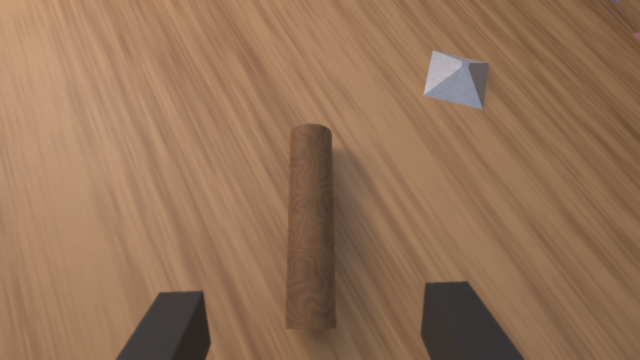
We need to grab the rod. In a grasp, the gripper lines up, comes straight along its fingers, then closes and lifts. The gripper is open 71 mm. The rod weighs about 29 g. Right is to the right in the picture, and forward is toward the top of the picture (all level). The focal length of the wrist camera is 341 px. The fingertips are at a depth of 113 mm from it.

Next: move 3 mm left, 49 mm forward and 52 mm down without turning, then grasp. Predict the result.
It's held firmly, and lifts cleanly.
